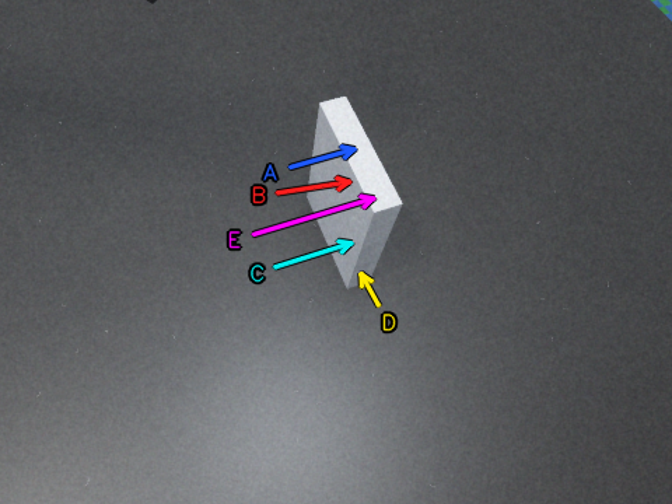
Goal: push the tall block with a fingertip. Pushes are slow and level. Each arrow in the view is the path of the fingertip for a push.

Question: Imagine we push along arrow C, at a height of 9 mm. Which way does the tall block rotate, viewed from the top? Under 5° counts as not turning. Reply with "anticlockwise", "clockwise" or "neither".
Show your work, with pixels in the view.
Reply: The push goes from [275, 267] to [350, 243].
In the view, it goes mostly right.
The center of mass is at [346, 199]. Projected to the push's height, it's at [338, 230].
The push's line passes below the center of mass.
Pushing right, below the center of mass, turns it counterclockwise.
Answer: anticlockwise
